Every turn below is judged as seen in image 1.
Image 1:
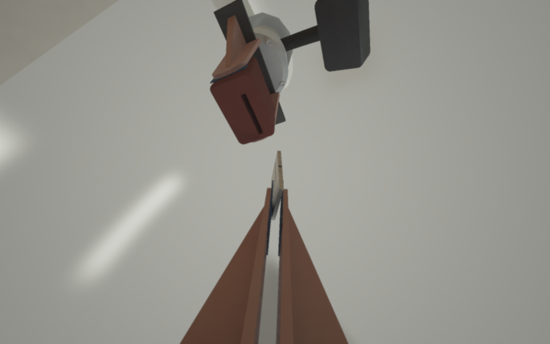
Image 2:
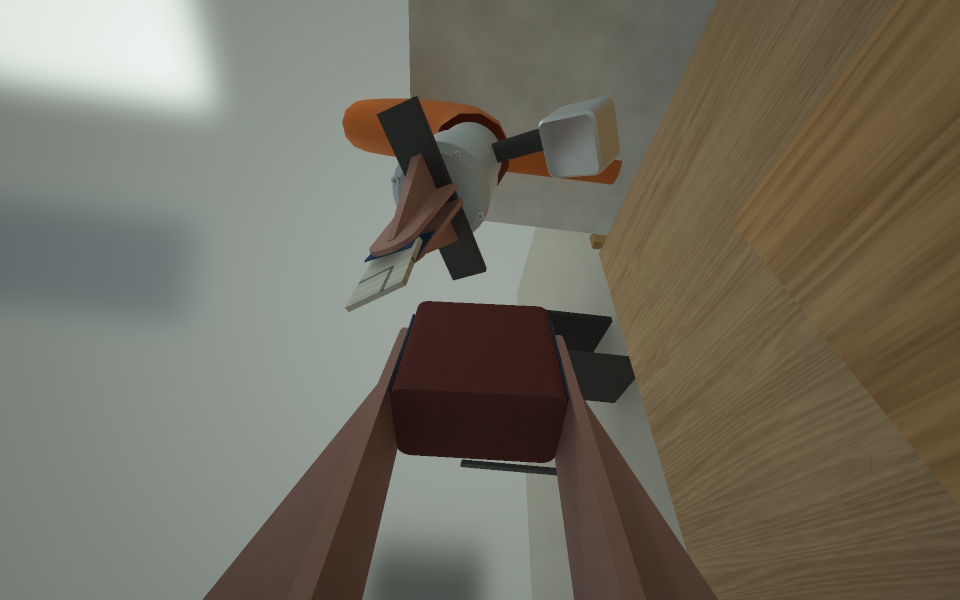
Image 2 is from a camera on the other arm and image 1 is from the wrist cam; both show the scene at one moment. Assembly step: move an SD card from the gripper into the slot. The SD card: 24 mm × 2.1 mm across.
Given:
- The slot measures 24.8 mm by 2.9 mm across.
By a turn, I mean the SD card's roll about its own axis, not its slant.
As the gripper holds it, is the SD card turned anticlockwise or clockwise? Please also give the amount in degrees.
Clockwise, 7°
